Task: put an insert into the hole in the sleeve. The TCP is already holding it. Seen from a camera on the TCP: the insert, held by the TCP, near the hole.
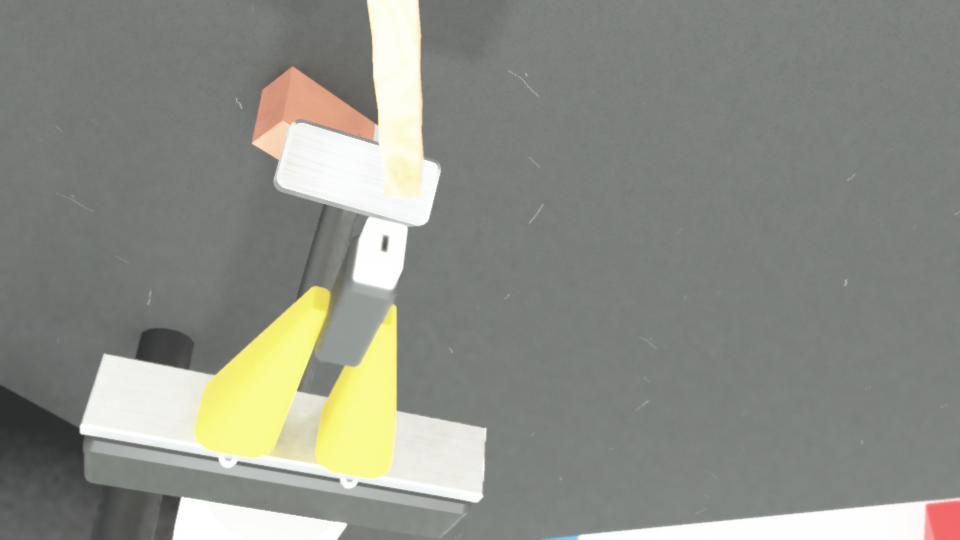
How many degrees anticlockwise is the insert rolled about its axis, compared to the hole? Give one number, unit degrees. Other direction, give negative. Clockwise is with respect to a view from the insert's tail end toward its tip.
3

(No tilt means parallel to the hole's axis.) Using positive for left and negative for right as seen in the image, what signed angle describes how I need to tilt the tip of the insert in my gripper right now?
17°

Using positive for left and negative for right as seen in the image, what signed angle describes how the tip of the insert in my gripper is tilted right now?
-17°
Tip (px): (405, 198)
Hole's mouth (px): (385, 243)
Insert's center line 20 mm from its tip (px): (401, 122)
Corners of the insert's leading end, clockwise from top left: (402, 190), (408, 190), (407, 206), (401, 206)
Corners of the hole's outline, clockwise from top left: (382, 233), (390, 235), (387, 253), (379, 251)
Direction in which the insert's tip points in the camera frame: [-0.04, 0.55, 0.83]

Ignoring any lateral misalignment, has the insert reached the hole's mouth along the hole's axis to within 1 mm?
No
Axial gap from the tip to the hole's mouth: 15.1 mm
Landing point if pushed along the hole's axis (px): (384, 243)
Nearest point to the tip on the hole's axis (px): (405, 198)
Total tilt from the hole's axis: 17 deg
